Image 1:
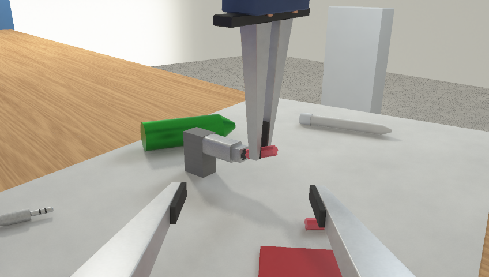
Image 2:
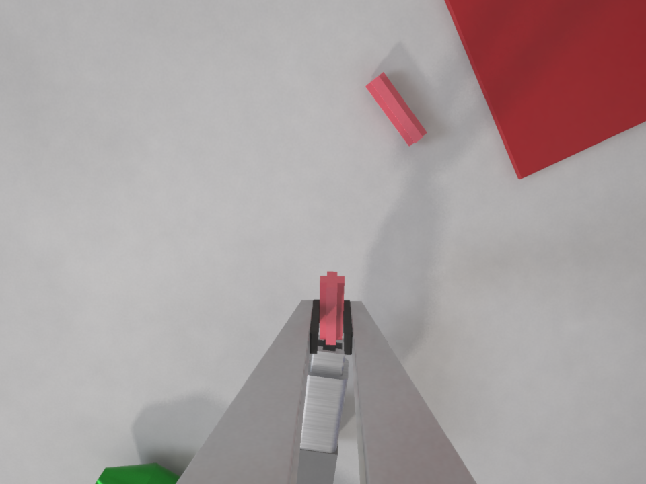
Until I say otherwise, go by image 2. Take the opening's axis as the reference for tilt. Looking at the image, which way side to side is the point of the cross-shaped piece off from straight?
Right
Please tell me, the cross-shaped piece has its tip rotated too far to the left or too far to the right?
Too far to the right.
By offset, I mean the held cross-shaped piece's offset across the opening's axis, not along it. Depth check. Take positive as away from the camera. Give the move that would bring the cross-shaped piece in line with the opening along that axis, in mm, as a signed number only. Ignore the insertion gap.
+1.3
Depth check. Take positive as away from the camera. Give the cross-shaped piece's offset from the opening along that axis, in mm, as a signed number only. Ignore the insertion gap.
-1.3
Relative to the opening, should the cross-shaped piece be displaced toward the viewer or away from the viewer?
Away from the viewer
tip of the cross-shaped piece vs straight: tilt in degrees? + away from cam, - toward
+20°
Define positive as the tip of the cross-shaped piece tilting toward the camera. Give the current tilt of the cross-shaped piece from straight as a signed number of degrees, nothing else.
-20
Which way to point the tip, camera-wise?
Toward the camera.
